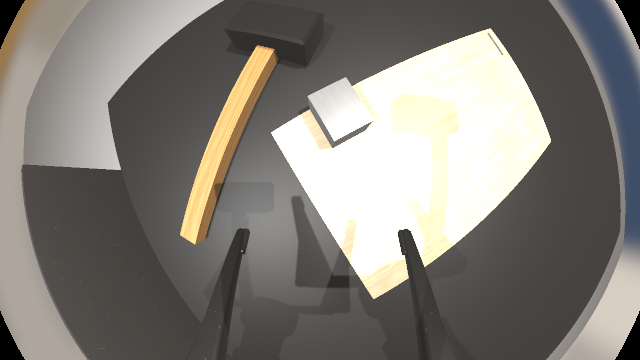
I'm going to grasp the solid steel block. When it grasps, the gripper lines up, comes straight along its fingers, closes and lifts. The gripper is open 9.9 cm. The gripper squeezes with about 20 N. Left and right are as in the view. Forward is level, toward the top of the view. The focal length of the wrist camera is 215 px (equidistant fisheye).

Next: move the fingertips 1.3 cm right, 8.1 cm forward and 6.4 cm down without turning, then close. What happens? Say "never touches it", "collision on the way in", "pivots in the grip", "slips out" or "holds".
slips out

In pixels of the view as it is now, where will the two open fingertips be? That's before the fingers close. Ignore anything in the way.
[285, 130] and [387, 131]

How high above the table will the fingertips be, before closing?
1.7 cm

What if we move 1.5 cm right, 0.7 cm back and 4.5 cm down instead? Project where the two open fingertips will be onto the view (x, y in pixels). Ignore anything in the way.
[283, 227] and [396, 226]

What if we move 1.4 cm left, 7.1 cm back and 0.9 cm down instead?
[244, 309] and [368, 314]
